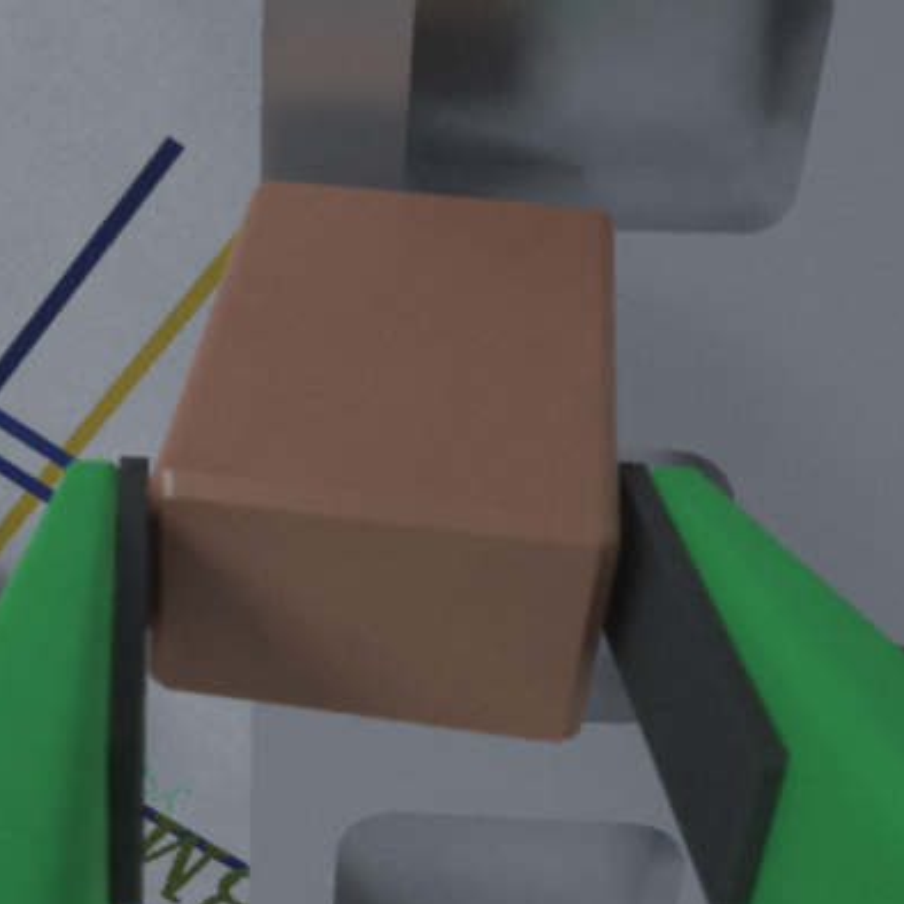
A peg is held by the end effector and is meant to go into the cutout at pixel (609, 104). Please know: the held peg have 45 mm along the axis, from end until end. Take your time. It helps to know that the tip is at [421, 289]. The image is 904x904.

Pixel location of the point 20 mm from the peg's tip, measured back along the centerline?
[400, 416]

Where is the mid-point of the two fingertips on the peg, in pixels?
[375, 529]

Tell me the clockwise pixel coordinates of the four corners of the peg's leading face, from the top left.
[267, 186], [600, 216], [570, 389], [260, 356]

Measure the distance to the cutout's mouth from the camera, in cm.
15.6 cm

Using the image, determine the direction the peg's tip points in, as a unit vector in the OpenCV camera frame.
[0.20, -0.60, 0.77]

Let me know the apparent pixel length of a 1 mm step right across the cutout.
12.4

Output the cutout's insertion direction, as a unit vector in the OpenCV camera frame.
[0.10, -0.56, 0.82]

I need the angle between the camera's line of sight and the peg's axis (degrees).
29

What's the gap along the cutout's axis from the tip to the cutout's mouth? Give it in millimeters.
10 mm

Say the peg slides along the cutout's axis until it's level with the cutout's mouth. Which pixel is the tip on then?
[418, 242]

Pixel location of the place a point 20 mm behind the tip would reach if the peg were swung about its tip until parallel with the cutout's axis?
[431, 405]

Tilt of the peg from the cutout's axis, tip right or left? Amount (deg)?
7 deg right

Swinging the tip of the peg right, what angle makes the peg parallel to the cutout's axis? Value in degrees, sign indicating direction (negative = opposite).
-7

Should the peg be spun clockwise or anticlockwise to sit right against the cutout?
anticlockwise

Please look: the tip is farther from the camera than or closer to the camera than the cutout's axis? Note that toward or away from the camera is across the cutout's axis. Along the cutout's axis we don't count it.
farther

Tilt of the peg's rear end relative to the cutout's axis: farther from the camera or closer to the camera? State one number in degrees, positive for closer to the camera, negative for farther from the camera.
-1

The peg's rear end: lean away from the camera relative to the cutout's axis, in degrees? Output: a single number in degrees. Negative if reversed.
+1

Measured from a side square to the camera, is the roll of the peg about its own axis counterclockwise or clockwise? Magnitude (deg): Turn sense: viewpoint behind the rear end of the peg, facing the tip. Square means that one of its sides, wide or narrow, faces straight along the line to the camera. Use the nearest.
3 deg counterclockwise
